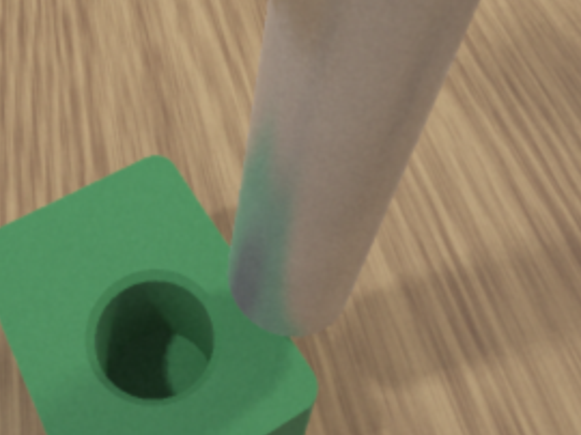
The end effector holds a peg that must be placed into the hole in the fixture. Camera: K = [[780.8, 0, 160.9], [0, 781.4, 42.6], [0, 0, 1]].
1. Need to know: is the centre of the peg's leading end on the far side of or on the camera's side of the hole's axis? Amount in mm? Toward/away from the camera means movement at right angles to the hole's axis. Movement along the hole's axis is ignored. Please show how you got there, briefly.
Lower end at [288, 276], hole at [153, 333]
Gap along the axis ≈ 17.8 mm
Pushed straight in, it lands at [282, 310]
Its miss has a component of 29.9 px away from the camera
Scale that way ≈ 4.19 px/mm
Offset = 29.9 / 4.19 = 7.1 mm
So: far side, 7.1 mm
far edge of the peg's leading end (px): [286, 222]
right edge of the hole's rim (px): [214, 337]
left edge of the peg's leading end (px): [227, 272]
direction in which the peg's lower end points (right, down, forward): [-0.01, 0.66, 0.75]
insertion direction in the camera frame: [0.04, 0.67, 0.74]
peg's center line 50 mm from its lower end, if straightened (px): [310, 144]
